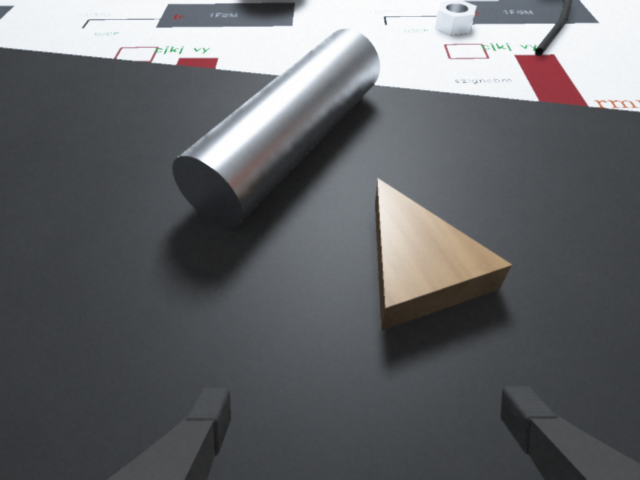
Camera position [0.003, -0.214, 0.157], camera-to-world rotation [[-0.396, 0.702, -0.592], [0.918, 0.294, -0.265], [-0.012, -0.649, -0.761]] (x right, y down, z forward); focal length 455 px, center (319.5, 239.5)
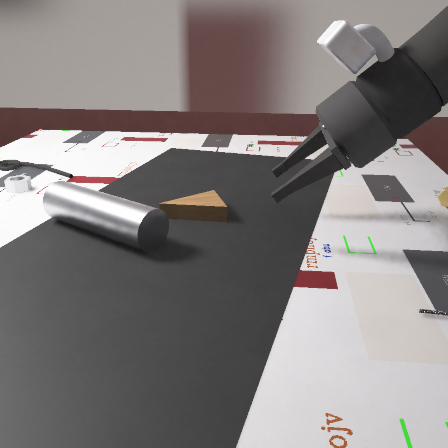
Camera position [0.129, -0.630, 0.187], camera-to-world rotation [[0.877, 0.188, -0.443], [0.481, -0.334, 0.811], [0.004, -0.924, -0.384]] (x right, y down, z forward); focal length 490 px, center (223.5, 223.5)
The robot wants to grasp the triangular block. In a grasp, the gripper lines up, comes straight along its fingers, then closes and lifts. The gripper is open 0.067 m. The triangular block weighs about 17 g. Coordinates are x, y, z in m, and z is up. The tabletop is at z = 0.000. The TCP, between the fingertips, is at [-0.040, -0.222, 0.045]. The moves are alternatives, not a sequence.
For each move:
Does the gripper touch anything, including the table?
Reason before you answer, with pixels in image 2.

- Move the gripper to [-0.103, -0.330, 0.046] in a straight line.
Path of the gripper's tip: [274, 185] to [150, 207]
Height above the table: 0.045 m to 0.046 m
Nothing is in the way.
Answer: No.

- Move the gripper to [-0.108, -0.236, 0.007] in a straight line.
Path of the gripper's tip: [274, 185] to [205, 214]
Height above the table: 0.045 m to 0.007 m
After 0.065 m, a finger hits the triangular block at [218, 195].
Answer: Yes.

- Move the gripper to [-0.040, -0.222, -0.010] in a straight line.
Path of the gripper's tip: [274, 185] to [271, 238]
Height above the table: 0.045 m to -0.010 m
After 0.042 m, a finger hits the table at [275, 246].
Answer: Yes.
